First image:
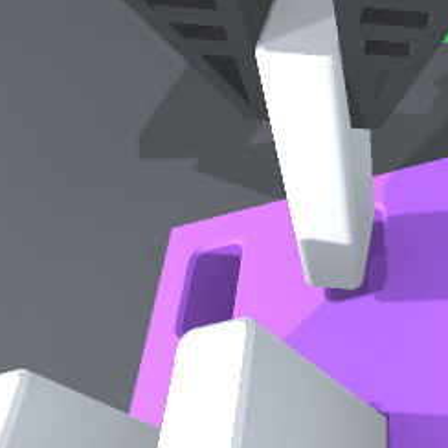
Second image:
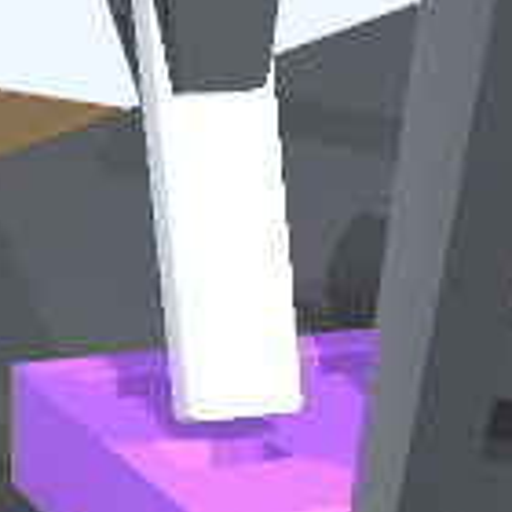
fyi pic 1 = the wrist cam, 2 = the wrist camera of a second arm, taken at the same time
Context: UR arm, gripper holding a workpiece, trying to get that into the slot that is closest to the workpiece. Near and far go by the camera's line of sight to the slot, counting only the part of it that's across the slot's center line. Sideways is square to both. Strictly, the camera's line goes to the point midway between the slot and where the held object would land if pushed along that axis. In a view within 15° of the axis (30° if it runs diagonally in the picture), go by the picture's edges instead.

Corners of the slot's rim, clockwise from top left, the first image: [332, 216], [382, 204], [383, 288], [327, 301]
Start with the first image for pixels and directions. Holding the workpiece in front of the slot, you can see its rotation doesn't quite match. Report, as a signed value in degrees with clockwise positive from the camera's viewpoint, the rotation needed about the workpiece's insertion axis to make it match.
-9 degrees
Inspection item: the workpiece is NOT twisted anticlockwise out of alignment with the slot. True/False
True
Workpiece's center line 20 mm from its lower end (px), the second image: [225, 277]
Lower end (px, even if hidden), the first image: [341, 245]
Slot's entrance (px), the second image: [226, 448]
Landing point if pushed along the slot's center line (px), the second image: [236, 449]
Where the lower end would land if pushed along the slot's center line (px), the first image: [352, 257]
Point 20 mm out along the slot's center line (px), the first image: [310, 200]
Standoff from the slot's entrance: 5.1 mm
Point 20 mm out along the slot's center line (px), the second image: [234, 316]
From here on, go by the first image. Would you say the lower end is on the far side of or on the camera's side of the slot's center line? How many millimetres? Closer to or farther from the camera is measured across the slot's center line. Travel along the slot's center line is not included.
0.6 mm to the camera's side
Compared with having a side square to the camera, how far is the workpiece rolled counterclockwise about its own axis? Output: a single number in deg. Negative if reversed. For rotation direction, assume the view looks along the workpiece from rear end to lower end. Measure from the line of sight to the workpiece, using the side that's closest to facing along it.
-17
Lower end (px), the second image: [238, 416]
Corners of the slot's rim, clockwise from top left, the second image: [155, 442], [261, 429], [297, 454], [188, 469]
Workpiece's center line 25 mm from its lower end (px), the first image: [331, 170]
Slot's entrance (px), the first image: [356, 250]
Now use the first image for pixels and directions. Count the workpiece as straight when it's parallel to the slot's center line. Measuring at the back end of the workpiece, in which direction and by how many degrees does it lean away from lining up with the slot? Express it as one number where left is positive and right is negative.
-16°
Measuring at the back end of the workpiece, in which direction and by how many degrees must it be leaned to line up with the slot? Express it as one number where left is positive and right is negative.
+16°
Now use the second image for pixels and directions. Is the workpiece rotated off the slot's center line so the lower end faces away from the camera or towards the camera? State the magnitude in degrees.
18° towards
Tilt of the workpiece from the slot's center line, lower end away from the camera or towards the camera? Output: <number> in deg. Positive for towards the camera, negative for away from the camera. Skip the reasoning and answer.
18
